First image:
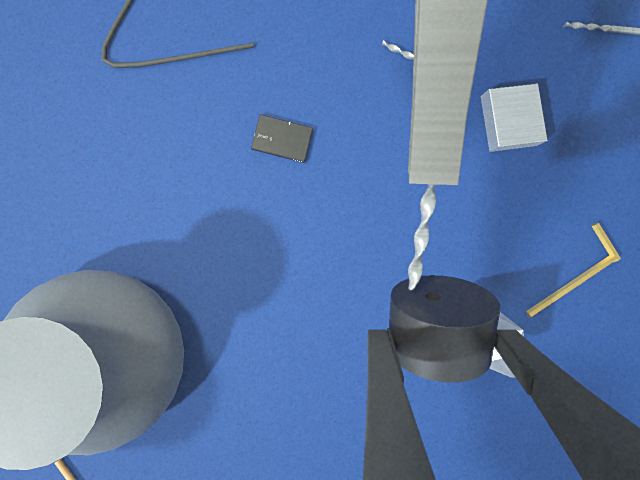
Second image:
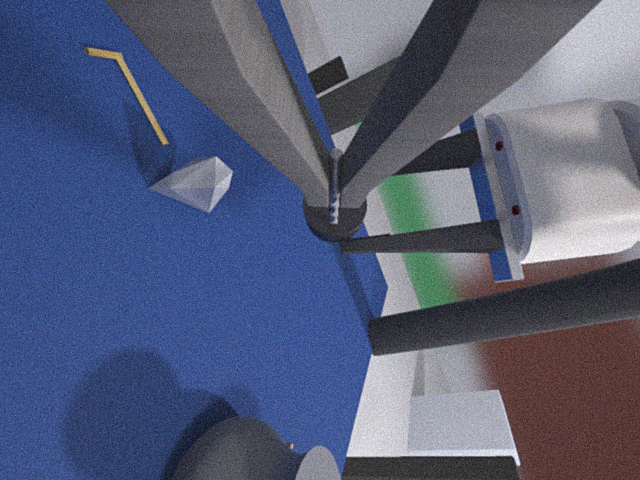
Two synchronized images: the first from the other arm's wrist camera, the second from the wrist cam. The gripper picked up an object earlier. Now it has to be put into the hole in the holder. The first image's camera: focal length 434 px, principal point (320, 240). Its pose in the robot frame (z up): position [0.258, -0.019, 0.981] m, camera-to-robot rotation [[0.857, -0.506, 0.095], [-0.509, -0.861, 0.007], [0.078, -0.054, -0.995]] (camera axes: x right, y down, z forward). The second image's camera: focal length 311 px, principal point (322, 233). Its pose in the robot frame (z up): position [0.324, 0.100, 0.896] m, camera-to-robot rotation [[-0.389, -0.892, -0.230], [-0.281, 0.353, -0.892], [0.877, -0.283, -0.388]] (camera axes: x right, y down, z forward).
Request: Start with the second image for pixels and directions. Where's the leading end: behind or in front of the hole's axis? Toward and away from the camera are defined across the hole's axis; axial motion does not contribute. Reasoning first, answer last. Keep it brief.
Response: The second image: leading end at (333, 222), hole at (333, 210)
The first image: leading end at (411, 286), hole at (432, 296)
Let g be the gap along the axis, d the offset away from the second image's camera, and s the offset to the right in the second image
s ≈ 0.0 mm
In the second image it looks -5.8 mm out along the axis: 0.29 g + 0.96 d = -5.8
In the first image it looks 2.3 mm out along the axis: 0.88 g + 0.05 d - 0.47 s = 2.3
Solving: g = 3.0 mm, d = -7.0 mm
Final answer: in front
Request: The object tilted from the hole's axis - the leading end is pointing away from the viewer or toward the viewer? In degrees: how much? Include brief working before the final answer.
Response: If it were straight, the object would be seen about 15° from end-on
It's seen about 20° from end-on
Its tail end leans 20 - 15 = 5° away from the viewer, so its leading end points toward the viewer
Final answer: 5° toward
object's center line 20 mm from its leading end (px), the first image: (422, 230)
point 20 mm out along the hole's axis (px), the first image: (438, 240)
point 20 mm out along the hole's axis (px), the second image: (333, 198)
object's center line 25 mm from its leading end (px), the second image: (333, 202)
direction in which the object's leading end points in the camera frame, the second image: [0.02, 0.31, 0.95]
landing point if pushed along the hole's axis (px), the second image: (332, 223)
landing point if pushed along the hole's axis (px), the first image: (411, 295)
